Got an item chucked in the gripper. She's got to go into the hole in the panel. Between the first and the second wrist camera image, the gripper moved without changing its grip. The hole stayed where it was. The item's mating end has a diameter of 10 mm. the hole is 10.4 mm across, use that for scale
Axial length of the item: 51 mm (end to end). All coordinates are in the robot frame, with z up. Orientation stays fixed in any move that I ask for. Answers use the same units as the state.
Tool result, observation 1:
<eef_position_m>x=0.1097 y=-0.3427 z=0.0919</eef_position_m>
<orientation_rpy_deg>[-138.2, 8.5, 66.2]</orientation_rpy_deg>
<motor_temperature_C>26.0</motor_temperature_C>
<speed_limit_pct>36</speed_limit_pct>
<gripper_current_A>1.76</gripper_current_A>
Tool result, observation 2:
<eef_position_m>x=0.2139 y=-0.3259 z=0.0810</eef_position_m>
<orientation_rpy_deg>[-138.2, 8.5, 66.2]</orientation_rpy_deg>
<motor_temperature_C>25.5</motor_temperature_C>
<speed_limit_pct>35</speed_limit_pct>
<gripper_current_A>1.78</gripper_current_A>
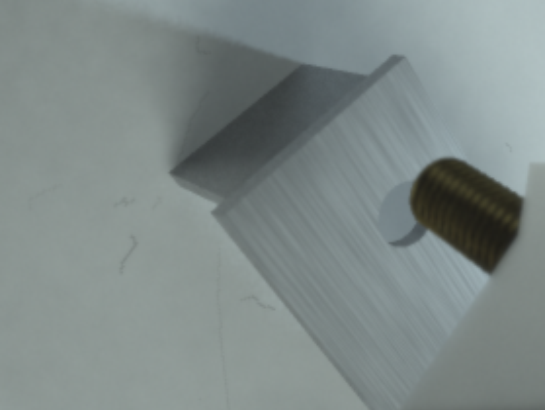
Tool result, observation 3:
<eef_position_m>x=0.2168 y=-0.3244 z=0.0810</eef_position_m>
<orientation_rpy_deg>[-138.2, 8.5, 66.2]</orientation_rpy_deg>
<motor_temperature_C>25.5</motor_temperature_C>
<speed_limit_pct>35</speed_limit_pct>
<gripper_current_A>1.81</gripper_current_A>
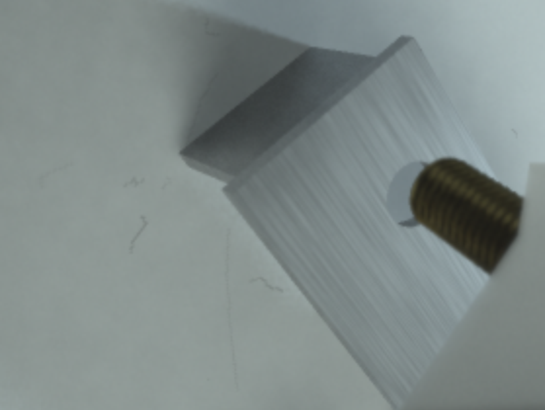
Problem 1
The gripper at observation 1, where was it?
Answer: x=0.1097 y=-0.3427 z=0.0919
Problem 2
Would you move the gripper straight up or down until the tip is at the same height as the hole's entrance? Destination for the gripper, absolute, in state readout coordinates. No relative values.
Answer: x=0.2168 y=-0.3244 z=0.0607
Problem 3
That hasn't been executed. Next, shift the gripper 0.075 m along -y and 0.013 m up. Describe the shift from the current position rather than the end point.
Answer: x=0.0000 y=-0.0750 z=0.0130
